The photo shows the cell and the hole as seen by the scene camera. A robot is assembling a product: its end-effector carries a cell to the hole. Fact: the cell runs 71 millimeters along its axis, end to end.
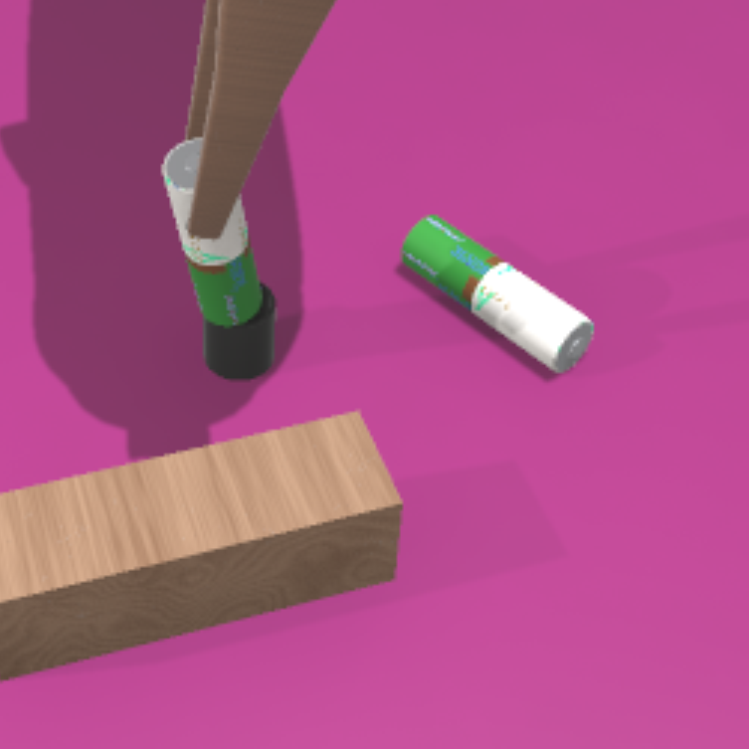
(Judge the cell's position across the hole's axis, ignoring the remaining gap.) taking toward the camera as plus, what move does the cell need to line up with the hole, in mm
-2.8 mm
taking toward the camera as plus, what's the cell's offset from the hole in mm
+2.8 mm
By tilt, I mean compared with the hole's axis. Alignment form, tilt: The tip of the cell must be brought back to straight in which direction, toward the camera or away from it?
The tip must be brought back 10° toward the camera.
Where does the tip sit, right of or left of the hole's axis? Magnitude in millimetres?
Left, 2.9 mm
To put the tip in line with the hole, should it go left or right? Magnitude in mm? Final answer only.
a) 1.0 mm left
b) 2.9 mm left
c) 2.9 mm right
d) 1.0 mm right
c
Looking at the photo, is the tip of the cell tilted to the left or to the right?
To the right.
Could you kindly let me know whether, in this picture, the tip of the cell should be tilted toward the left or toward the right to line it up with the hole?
The tip should be tilted toward the left.
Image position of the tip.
(230, 300)
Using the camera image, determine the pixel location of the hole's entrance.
(239, 301)
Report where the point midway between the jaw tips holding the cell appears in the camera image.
(199, 204)
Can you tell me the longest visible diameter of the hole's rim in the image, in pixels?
64 px
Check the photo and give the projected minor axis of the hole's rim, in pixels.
46 px
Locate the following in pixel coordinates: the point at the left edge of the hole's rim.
(207, 301)
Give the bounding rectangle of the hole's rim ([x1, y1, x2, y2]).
[207, 279, 271, 324]
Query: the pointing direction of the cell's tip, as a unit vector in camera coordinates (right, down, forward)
[0.16, 0.69, 0.71]
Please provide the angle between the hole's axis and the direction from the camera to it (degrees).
45 degrees
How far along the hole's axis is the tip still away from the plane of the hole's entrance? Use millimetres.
3.3 mm
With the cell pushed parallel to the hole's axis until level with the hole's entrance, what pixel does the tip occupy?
(230, 307)
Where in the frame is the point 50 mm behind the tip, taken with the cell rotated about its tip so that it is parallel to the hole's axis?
(231, 184)
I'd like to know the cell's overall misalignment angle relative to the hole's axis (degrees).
13 degrees
